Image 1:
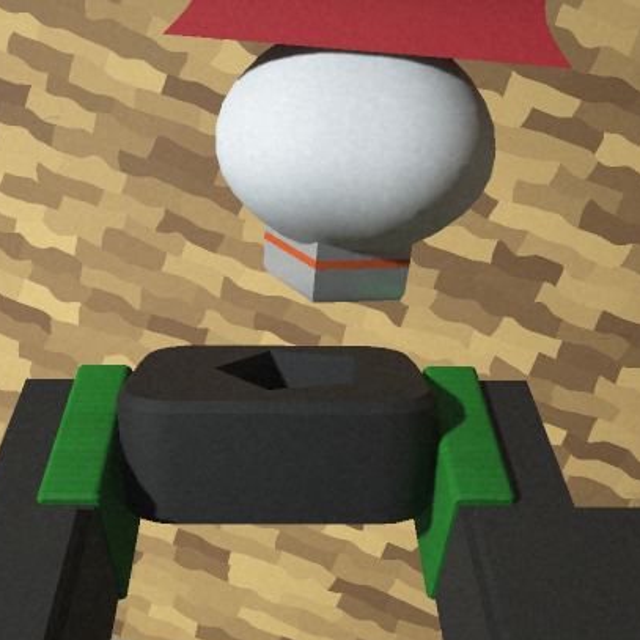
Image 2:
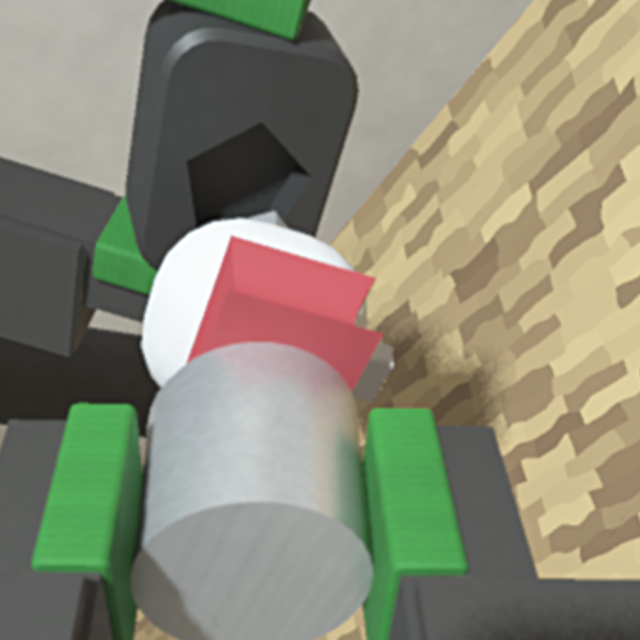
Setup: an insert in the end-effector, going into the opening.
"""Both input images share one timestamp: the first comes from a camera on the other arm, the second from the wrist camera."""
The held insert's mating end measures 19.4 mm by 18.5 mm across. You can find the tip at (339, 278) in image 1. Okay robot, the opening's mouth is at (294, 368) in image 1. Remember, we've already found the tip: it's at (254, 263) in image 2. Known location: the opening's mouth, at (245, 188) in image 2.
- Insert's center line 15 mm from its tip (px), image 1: (352, 158)
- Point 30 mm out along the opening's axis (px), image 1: (296, 131)
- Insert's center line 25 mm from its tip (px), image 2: (253, 366)
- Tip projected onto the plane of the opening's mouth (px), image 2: (238, 221)
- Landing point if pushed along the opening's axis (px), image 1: (336, 368)
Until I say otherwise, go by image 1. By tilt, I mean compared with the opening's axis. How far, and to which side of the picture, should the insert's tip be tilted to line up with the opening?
4° to the right
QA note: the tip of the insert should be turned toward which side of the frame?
Right
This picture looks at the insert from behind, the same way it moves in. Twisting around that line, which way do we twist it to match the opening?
Counterclockwise.
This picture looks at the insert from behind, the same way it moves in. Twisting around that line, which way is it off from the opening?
Clockwise.
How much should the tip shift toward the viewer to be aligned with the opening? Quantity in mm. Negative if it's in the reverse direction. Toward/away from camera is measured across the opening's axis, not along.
0.4
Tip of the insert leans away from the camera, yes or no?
Yes
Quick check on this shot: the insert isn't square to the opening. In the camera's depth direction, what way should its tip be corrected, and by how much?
Toward the camera, 12°
